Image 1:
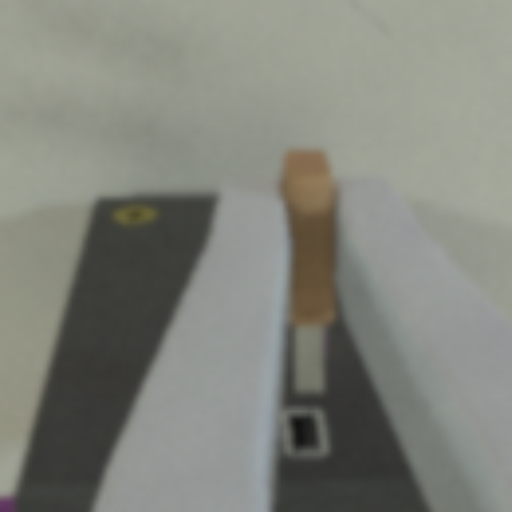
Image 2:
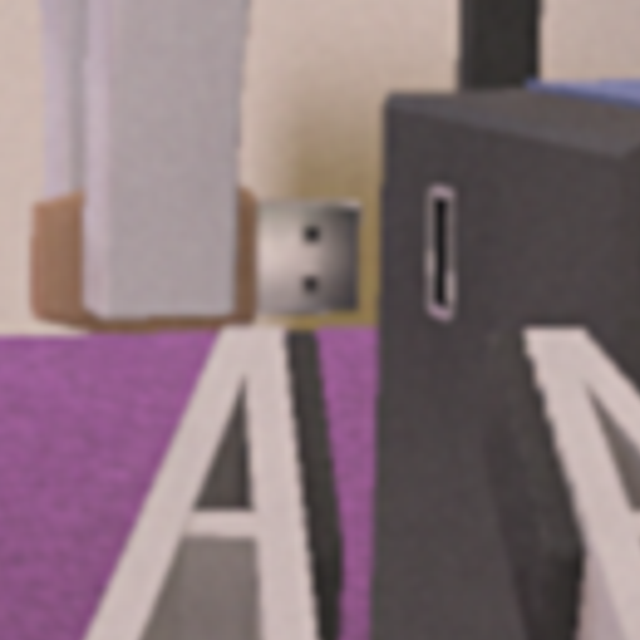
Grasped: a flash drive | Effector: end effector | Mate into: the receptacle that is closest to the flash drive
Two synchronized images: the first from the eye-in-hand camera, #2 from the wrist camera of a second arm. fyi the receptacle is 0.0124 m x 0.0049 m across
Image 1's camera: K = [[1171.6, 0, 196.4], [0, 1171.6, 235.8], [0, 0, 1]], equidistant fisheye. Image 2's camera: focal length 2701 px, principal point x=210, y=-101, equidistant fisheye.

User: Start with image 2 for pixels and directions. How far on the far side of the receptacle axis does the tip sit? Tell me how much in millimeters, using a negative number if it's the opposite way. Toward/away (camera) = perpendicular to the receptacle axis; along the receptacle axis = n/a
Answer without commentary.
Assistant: 0.1
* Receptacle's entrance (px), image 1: x=304, y=431
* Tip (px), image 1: x=305, y=375
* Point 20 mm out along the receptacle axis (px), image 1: x=306, y=319
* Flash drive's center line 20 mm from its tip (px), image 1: x=307, y=257
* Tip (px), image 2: x=353, y=255
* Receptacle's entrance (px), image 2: x=441, y=252
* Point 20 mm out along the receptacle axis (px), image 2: x=268, y=257
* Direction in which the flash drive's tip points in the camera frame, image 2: [0.95, 0.02, 0.30]
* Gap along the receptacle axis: 10.3 mm
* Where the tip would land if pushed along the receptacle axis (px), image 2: x=441, y=252
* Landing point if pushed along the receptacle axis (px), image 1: x=304, y=431
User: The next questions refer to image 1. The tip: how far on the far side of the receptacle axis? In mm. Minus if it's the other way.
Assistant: 0.1
